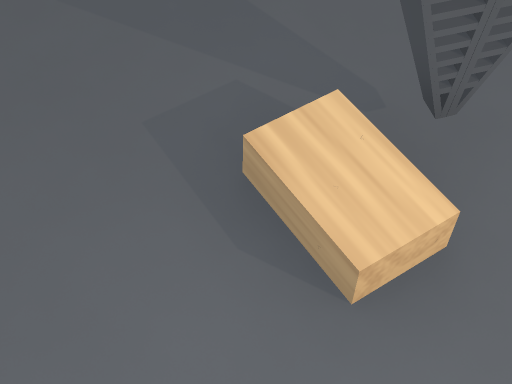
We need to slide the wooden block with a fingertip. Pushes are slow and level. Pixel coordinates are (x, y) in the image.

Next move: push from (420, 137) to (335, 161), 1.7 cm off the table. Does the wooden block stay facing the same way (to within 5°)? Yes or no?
No
